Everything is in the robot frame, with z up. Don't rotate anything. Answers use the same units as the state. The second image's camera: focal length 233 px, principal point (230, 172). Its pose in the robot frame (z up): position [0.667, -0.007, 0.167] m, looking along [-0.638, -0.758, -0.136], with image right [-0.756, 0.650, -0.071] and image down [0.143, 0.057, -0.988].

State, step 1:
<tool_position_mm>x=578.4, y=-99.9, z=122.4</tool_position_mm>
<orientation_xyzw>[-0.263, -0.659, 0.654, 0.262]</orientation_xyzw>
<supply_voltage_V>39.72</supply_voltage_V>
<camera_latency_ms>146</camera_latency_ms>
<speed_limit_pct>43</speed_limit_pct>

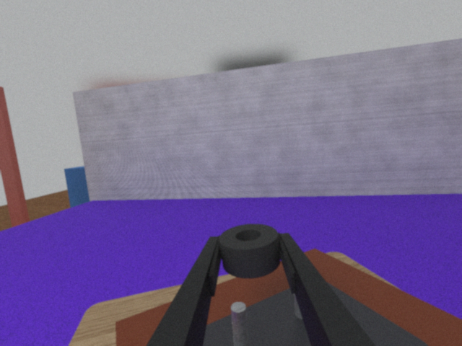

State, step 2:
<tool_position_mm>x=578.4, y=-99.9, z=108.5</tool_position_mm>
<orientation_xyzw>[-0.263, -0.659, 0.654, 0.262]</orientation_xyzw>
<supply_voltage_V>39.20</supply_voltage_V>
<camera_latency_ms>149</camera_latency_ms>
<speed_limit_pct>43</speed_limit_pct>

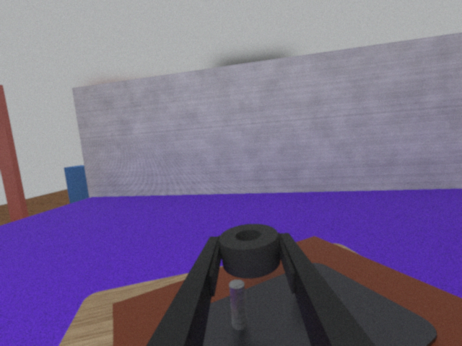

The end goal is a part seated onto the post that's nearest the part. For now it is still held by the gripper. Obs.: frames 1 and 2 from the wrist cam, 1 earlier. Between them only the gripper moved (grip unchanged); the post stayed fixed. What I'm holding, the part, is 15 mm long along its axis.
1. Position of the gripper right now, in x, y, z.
x=578.4, y=-99.9, z=108.5
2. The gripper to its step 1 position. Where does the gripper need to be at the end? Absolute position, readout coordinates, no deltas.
x=578.4, y=-99.9, z=122.4
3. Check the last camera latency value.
149 ms
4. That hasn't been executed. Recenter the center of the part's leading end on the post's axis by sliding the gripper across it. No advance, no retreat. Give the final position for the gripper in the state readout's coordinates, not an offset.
x=585.4, y=-105.3, z=108.5
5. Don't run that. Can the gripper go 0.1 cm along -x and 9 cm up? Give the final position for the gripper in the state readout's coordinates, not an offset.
x=577.4, y=-99.9, z=198.5
